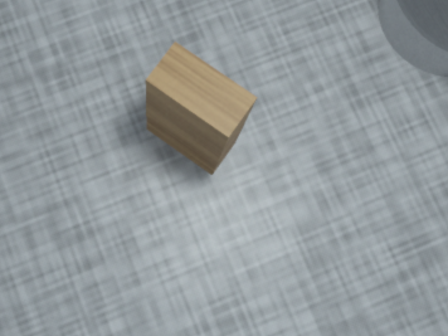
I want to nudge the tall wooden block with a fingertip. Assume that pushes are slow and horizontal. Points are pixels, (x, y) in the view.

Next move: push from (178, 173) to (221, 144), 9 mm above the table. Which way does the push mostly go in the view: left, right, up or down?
right

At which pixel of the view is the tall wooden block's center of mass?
(195, 115)

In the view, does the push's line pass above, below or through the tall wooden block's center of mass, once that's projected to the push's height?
Below it

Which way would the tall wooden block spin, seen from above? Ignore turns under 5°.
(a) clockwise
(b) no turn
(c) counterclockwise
c
